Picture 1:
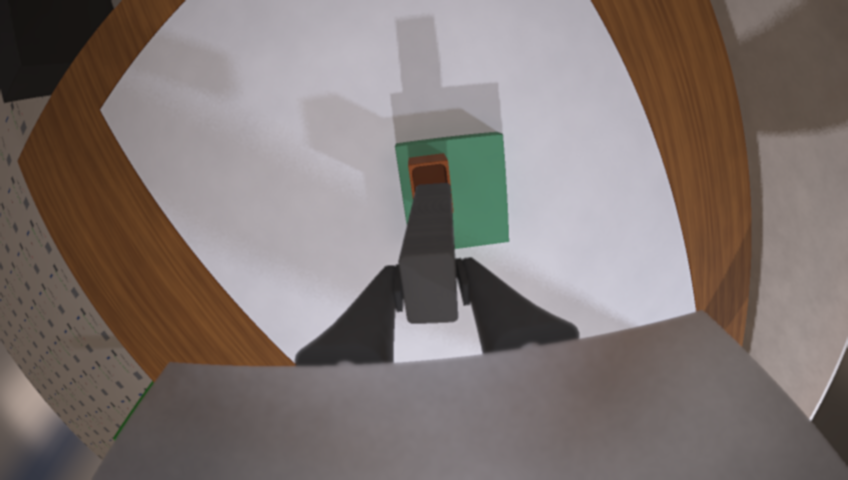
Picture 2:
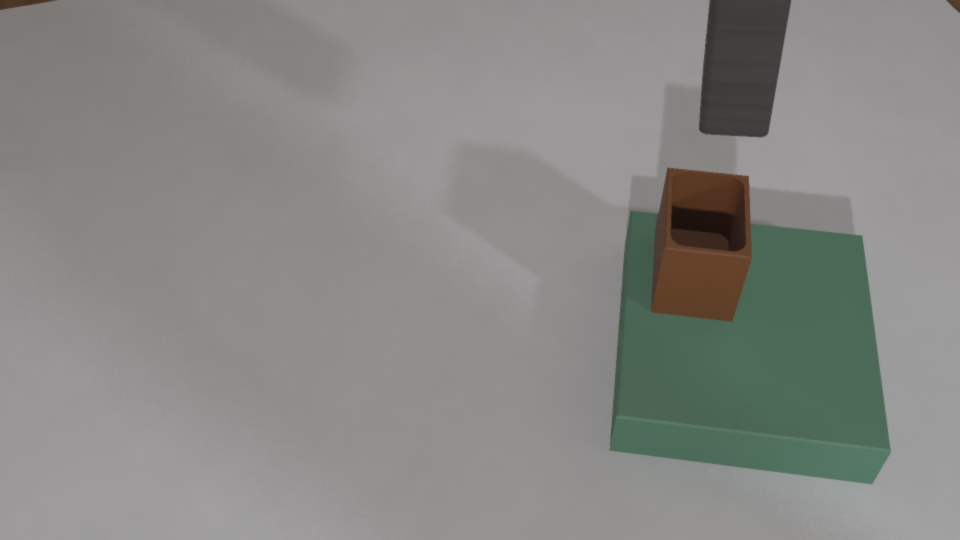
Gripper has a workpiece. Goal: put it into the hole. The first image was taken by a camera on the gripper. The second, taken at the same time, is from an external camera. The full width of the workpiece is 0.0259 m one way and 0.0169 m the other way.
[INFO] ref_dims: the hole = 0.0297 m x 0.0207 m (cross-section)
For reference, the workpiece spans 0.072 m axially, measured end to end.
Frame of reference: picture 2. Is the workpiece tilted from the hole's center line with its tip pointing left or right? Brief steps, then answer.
Tip at (734, 101)
30 mm back along its center line: (747, 4)
If it were straight, that would be at (759, 1)
The difference has a component of 10.6 px left
At about 4.39 px/mm, that's 10.6 / 4.39 = 2.4 mm
Its tail end leans asin(2.4 / 30) = 5° that way, so its tip points right
Final answer: right

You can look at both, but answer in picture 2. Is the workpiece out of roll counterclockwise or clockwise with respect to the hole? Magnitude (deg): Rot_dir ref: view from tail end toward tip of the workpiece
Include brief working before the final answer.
Across its tip, its midline runs from (702, 100) to (766, 103)
Matched to the hole, that would run from (702, 100) to (766, 102)
So it's rolled about 2° clockwise
Final answer: clockwise, 2°

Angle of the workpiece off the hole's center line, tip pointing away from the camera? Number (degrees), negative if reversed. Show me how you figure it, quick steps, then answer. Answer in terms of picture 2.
If it were straight, the workpiece would be seen about 52° from end-on
It's seen about 48° from end-on
Its tail end leans 52 - 48 = 4° closer to the camera, so its tip points farther from the camera
Final answer: +4

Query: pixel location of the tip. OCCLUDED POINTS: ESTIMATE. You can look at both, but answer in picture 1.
(435, 208)

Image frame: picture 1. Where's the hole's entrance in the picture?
(431, 189)

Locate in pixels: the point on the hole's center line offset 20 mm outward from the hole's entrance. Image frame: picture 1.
(433, 198)

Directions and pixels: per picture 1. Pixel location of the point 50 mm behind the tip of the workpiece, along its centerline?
(431, 257)

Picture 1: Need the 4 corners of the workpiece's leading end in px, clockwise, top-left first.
(416, 185), (449, 183), (453, 230), (421, 232)

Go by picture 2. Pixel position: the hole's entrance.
(708, 210)

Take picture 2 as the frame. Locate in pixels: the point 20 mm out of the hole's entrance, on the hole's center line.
(720, 158)

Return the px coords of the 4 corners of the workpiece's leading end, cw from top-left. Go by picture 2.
(704, 67), (767, 70), (766, 137), (700, 134)

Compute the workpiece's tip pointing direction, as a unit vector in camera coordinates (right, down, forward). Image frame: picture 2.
[0.09, 0.62, 0.78]

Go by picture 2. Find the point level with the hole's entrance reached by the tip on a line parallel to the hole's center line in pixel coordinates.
(707, 210)

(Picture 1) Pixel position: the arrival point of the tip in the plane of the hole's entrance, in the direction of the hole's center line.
(431, 189)
